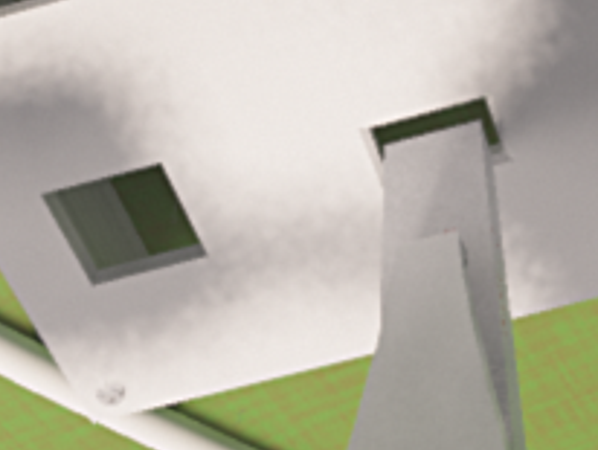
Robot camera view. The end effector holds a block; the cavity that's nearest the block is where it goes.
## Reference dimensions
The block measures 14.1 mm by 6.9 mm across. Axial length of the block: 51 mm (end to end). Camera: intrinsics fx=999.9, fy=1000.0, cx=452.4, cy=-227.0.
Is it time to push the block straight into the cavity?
Yes. It's lined up and straight, so slide it straight in.
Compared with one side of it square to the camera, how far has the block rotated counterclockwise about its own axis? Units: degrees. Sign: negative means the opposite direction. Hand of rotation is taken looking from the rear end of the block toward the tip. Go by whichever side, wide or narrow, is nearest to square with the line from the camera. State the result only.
14
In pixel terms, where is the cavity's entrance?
[436, 144]
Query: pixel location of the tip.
[438, 150]
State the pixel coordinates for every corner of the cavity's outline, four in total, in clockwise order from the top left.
[367, 132], [486, 101], [505, 156], [389, 186]
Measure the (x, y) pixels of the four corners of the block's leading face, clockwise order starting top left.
[384, 144], [479, 119], [492, 156], [398, 180]
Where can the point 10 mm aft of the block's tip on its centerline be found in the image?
[441, 203]
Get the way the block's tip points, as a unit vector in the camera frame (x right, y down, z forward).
[-0.05, -0.36, 0.93]
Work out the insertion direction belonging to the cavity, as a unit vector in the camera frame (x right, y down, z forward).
[-0.04, -0.36, 0.93]
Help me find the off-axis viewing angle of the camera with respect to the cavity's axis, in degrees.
41 degrees
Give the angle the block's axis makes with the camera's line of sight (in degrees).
42 degrees
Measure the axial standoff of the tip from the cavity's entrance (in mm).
0.2 mm
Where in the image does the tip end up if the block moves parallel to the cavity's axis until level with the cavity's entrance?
[438, 149]
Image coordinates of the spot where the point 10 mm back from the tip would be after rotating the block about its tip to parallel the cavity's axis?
[440, 203]
